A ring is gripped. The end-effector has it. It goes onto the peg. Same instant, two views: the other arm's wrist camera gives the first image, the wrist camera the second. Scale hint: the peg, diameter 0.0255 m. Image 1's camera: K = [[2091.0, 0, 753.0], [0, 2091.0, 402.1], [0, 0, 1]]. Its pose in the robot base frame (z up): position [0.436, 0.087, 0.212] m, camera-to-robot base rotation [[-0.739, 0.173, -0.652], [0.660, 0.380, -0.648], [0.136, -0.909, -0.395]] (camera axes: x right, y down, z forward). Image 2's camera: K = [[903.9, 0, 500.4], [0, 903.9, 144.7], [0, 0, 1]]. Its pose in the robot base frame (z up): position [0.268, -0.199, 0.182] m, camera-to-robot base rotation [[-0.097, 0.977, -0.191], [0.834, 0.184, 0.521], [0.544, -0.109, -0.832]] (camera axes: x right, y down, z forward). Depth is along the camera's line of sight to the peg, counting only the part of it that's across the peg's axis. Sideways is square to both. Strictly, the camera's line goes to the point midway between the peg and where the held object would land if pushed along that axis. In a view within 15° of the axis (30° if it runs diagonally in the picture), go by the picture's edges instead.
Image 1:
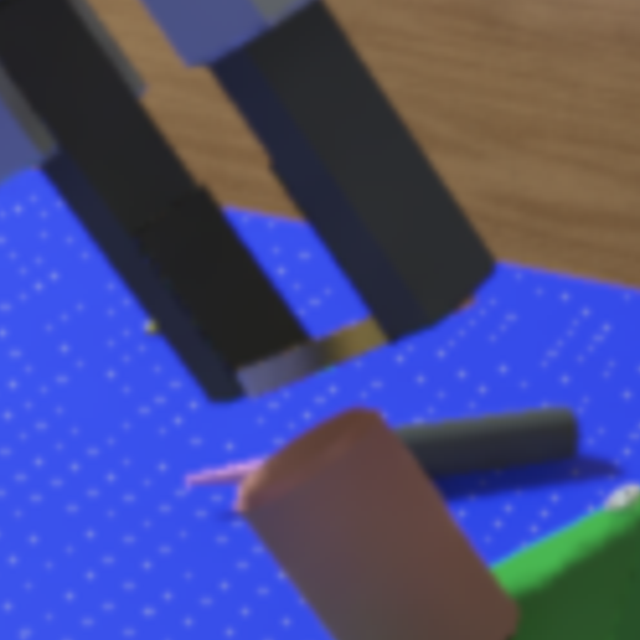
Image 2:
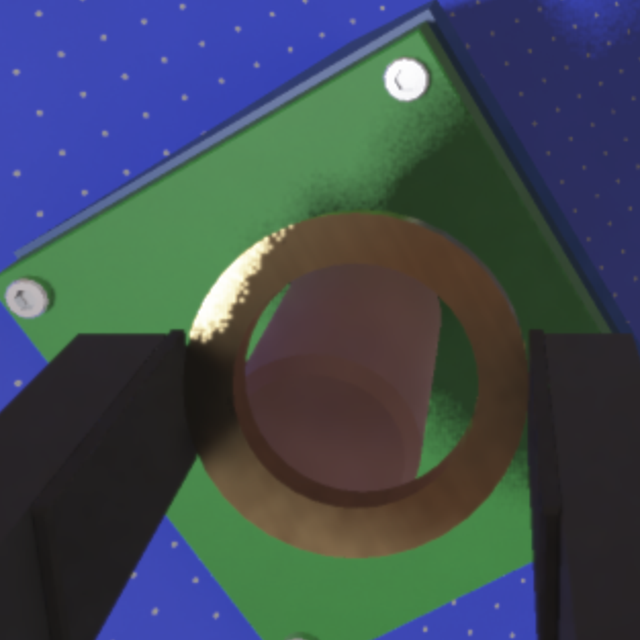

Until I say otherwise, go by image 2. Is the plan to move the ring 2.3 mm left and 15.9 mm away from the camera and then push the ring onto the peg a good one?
Not yet. Swing the ring's rear end 5° right and 13° away from the camera, pivoting on its leading end. Then make that move, and slide it straight on.
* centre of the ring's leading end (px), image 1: [365, 351]
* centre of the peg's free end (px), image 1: [300, 449]
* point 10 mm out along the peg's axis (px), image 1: [261, 394]
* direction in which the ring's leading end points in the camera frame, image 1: [0.38, 0.92, 0.12]
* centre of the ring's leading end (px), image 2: [362, 374]
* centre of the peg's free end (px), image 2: [314, 456]
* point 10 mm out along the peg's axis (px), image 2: [296, 509]
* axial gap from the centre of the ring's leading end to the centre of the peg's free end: 6.3 mm
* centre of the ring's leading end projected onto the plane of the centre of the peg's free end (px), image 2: [370, 348]
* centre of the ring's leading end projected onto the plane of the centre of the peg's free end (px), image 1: [389, 385]
